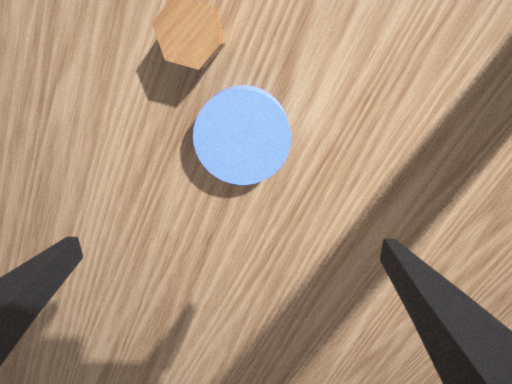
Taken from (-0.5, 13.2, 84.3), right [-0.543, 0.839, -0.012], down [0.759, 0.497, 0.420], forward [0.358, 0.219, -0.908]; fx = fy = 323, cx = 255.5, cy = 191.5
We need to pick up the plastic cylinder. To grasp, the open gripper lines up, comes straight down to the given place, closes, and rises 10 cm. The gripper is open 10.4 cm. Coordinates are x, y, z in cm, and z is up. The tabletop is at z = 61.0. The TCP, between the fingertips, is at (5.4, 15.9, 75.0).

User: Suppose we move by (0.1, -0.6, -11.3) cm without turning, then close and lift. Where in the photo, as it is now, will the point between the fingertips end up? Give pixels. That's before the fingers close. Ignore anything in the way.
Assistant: (235, 145)

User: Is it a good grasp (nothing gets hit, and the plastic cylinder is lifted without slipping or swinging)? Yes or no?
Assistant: No
